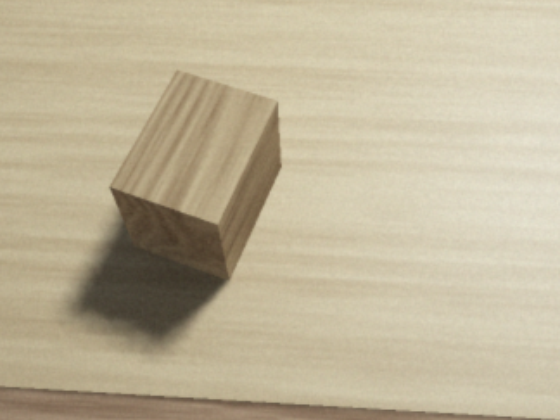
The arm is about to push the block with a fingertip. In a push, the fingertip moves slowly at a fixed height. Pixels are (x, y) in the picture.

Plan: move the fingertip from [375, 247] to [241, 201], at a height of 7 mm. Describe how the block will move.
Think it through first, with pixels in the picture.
In the picture, it goes mostly left.
The center of mass is at [203, 176]. Projected to the push's height, it's at [206, 190].
The push's line passes through the center of mass.
Pushing left, through the center of mass, slides it with almost no turn.
Answer: It slides along with almost no turn.
